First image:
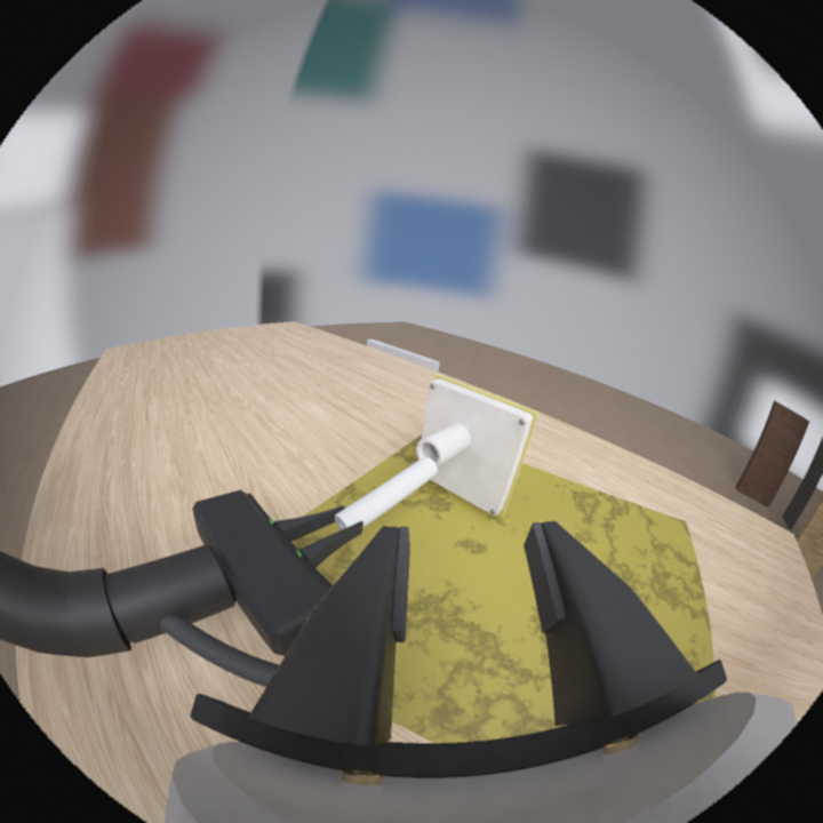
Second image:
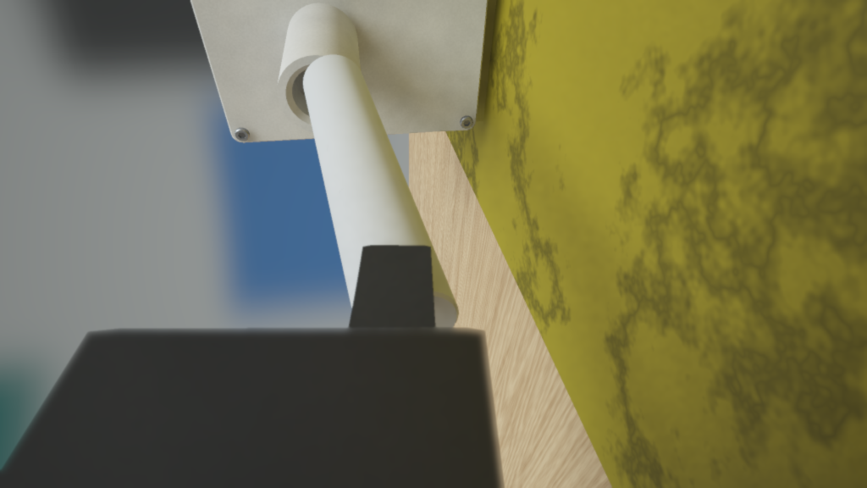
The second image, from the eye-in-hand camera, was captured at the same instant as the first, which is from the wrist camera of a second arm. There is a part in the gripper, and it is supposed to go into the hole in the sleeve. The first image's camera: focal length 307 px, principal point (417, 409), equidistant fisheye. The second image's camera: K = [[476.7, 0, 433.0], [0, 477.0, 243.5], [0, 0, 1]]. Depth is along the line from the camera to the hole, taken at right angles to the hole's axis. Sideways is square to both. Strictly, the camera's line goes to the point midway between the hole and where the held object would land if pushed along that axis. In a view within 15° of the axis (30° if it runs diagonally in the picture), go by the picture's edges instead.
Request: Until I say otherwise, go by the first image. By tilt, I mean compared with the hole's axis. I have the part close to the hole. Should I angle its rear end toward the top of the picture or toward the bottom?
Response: Top
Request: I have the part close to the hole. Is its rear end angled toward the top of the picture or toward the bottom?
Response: Bottom
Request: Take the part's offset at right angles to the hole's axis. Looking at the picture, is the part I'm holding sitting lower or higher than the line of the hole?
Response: lower
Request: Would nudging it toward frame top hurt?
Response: No
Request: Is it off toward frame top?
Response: No
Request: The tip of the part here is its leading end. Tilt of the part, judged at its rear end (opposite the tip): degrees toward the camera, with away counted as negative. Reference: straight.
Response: -7°
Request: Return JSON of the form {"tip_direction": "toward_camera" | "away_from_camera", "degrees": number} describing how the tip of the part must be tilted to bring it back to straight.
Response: {"tip_direction": "away_from_camera", "degrees": 7}
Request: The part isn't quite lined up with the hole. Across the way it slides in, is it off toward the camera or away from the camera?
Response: toward
